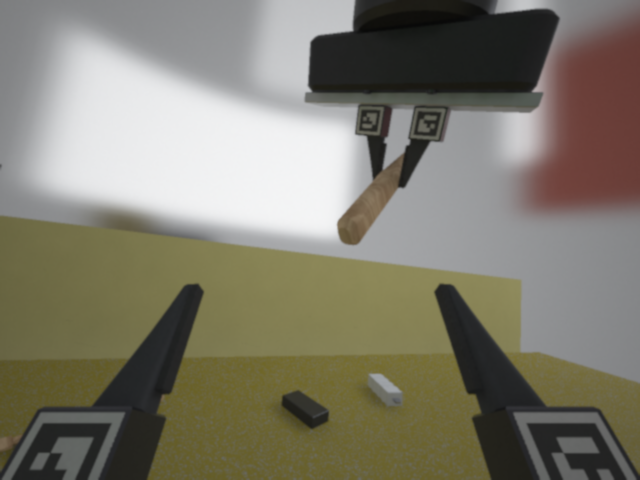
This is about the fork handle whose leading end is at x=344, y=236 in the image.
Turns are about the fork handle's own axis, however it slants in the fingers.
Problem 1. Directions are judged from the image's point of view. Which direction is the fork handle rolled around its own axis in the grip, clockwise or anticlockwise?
Anticlockwise

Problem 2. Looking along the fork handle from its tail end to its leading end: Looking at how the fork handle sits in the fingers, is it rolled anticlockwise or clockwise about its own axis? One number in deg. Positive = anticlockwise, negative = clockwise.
-17
